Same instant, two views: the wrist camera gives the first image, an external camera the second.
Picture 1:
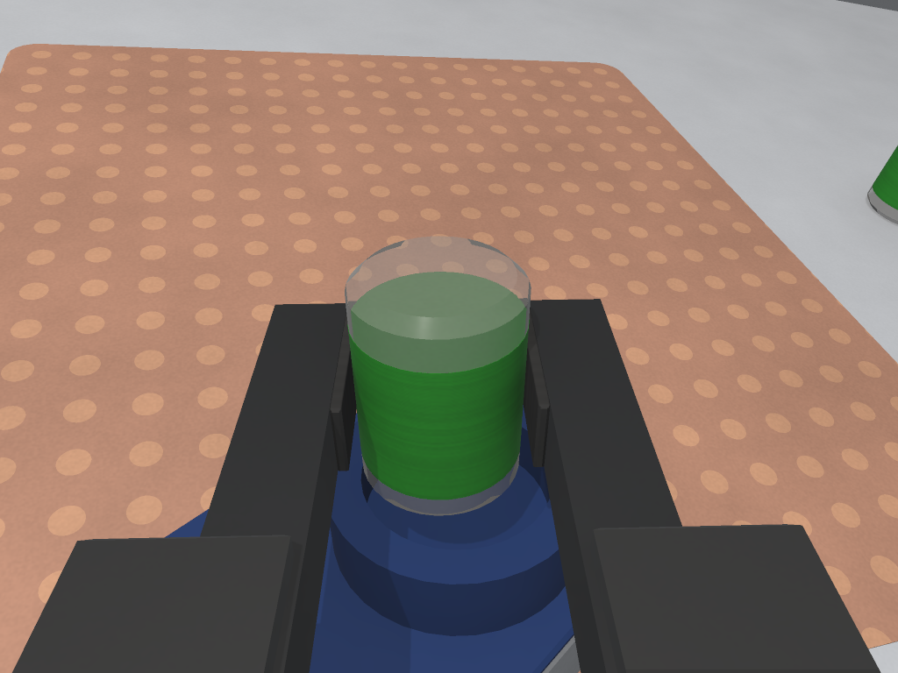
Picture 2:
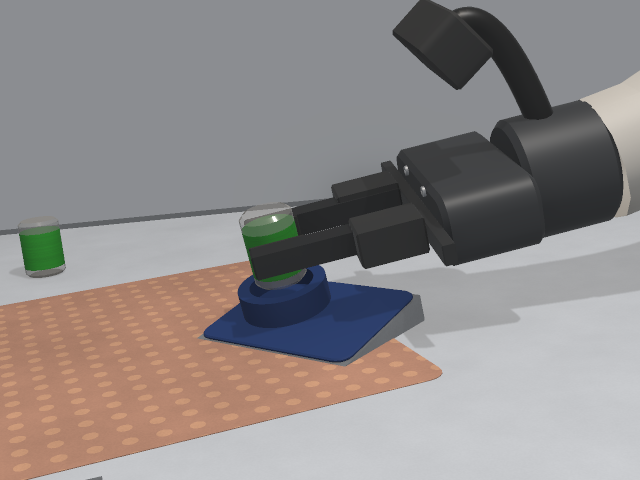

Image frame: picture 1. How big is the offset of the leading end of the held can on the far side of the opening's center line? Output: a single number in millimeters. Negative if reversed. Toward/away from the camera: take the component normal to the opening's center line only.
-0.6
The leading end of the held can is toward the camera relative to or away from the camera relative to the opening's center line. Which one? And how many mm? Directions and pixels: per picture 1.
Toward, 0.6 mm
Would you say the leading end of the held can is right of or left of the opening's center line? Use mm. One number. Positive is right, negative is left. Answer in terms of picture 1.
-2.7
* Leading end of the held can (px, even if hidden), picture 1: [441, 463]
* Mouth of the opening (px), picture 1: [457, 471]
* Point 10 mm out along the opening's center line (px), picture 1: [457, 427]
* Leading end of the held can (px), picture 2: [281, 279]
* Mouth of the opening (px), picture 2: [281, 282]
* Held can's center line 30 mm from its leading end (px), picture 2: [267, 224]
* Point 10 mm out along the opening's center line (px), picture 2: [276, 264]
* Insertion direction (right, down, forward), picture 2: [0.21, 0.90, 0.38]
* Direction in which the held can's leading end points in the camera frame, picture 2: [0.21, 0.90, 0.38]
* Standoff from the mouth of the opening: 2.6 mm
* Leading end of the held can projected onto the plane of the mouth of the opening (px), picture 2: [282, 284]
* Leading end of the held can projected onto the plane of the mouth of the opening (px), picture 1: [441, 473]
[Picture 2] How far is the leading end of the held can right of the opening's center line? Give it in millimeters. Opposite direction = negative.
+0.5
